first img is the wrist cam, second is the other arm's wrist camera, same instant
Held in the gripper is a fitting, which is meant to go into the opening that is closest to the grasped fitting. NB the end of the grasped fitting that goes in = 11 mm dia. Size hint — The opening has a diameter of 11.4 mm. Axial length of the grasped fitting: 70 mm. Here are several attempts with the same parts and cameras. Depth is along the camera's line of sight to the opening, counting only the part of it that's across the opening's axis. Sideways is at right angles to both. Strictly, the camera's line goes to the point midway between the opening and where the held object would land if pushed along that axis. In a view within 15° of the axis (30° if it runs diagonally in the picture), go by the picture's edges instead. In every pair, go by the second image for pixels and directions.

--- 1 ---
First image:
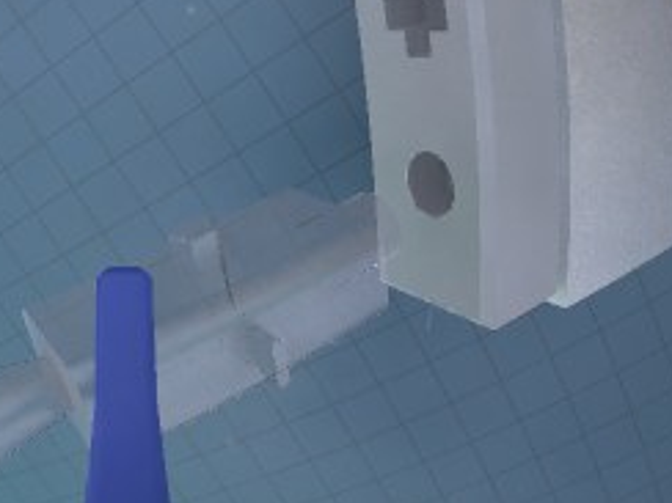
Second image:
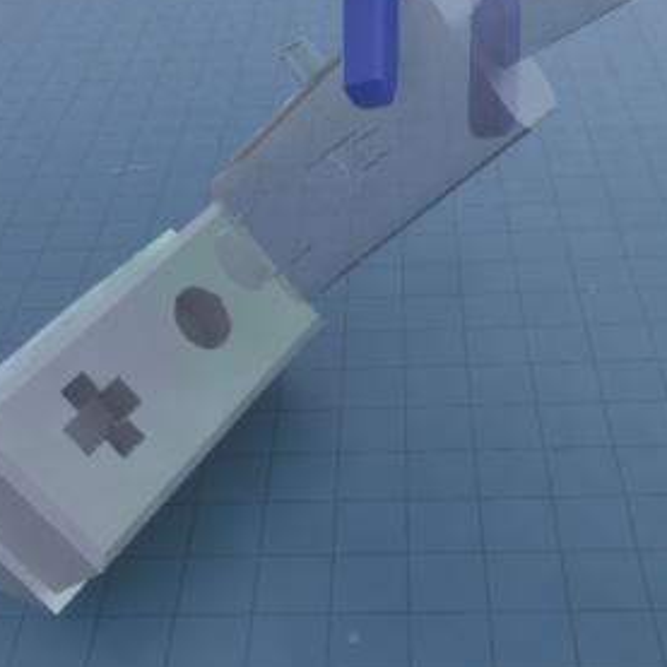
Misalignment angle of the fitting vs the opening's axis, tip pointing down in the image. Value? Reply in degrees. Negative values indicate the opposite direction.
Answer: 1.3
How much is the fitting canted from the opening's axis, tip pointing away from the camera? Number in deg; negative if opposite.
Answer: -7.4

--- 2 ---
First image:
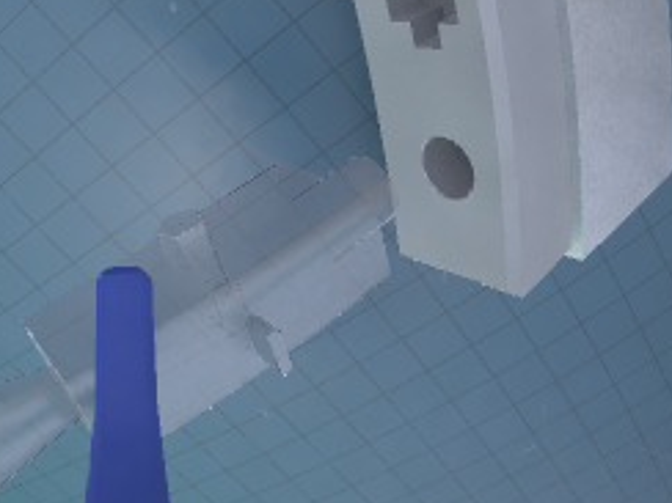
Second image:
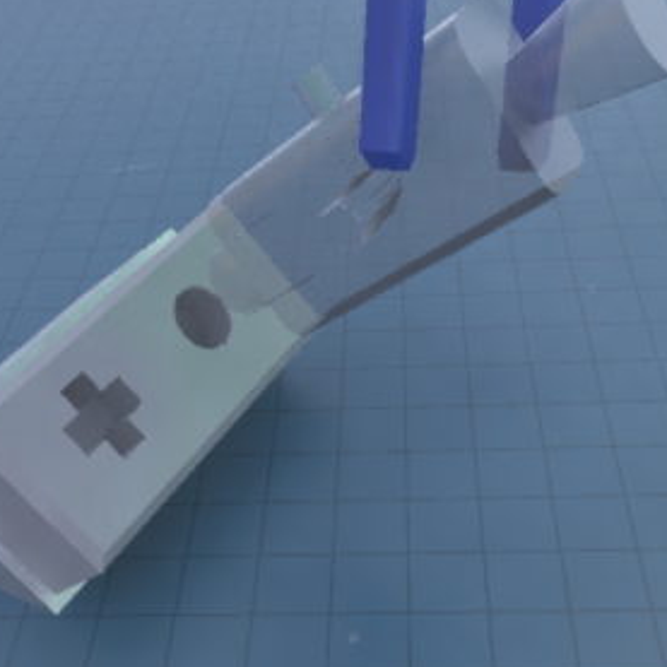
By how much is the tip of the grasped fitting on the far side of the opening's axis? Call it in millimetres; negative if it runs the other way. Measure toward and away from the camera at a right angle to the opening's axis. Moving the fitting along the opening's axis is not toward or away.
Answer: -7
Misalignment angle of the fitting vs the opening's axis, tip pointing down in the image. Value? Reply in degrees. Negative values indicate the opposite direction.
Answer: -4.3
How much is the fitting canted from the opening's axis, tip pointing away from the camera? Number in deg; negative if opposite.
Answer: -6.3

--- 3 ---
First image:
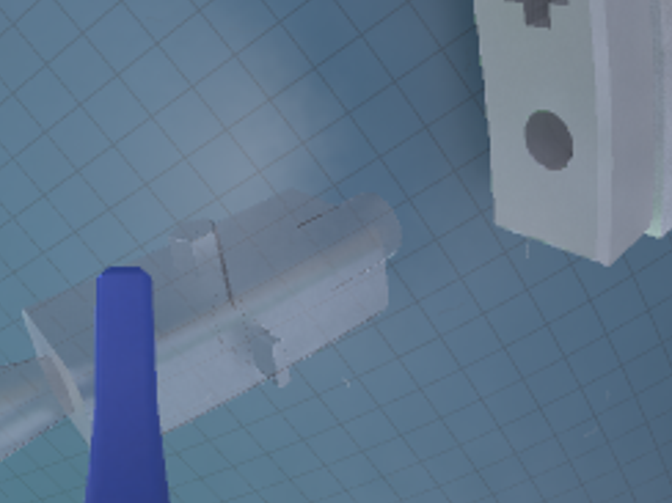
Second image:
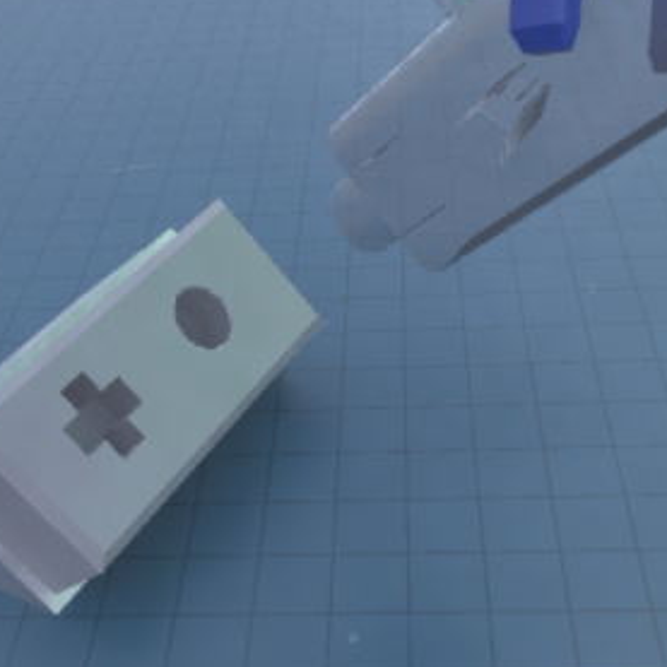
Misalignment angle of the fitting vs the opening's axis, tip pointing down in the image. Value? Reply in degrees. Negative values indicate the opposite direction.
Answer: 0.0
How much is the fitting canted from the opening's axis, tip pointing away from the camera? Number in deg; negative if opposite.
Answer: 0.0

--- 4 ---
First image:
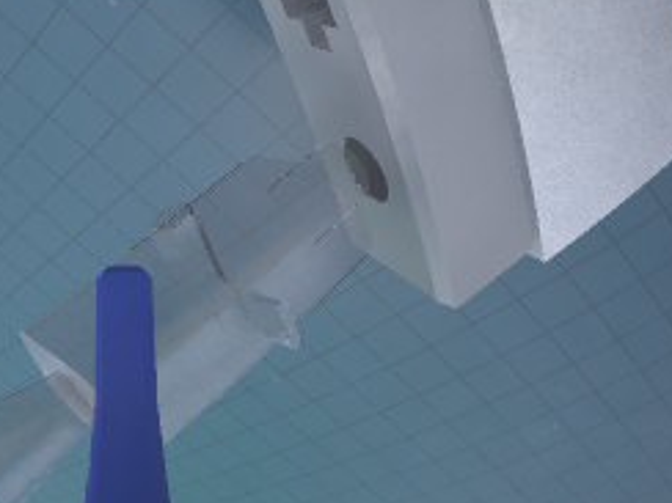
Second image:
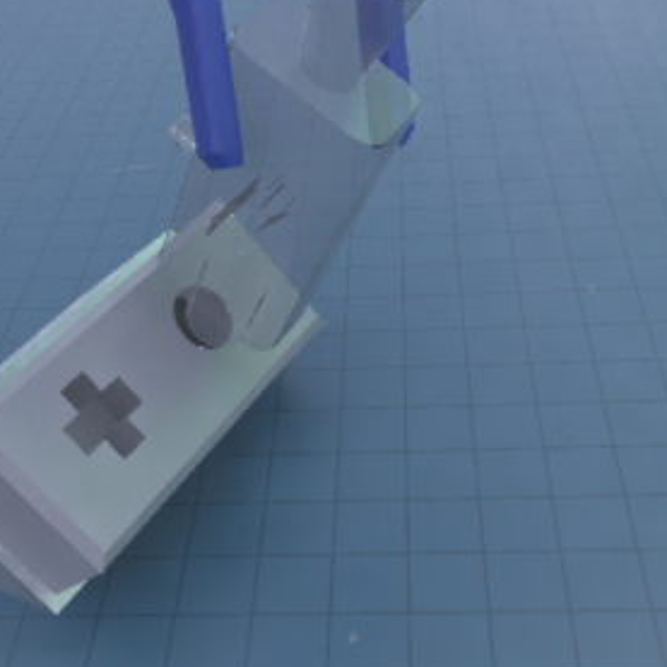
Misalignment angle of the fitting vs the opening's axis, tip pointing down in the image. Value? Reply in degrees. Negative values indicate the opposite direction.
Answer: 17.5
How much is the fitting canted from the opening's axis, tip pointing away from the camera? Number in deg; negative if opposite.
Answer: 3.0
